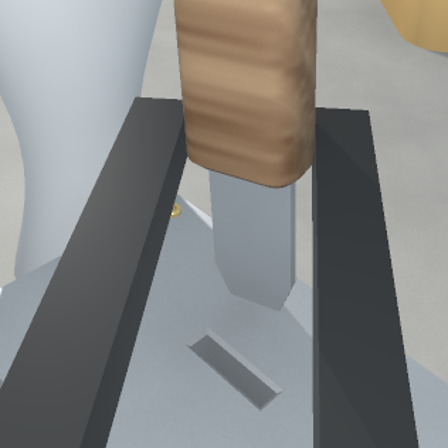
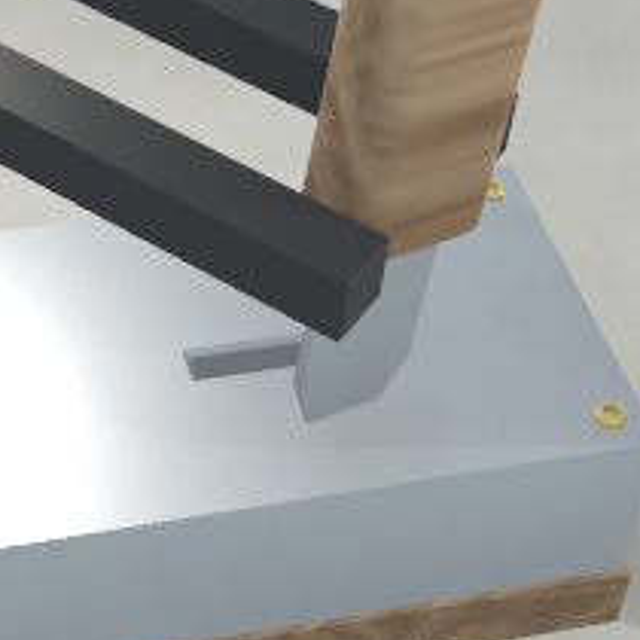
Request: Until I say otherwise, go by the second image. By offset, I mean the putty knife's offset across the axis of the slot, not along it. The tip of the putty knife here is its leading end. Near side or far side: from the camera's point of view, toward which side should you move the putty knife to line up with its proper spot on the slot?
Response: Far side
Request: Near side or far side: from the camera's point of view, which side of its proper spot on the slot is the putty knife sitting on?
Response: Near side
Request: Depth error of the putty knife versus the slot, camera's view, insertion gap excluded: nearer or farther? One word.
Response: nearer
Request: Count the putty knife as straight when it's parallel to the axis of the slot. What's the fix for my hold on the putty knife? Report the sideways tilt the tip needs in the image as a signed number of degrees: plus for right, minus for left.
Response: 3°
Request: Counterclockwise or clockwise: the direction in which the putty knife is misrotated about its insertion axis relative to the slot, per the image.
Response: counterclockwise
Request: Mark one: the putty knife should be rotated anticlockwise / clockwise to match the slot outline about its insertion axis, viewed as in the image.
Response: clockwise
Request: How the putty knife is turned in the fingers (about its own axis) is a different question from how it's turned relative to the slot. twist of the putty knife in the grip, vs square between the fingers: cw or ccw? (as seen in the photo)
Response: cw
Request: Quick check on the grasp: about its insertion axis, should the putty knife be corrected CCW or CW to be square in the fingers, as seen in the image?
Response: CCW
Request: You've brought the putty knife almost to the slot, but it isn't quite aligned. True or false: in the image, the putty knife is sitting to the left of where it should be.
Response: False
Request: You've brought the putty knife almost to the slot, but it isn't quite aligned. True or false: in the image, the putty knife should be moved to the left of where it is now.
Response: True
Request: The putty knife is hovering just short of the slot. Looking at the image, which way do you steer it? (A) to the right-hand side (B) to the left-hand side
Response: B
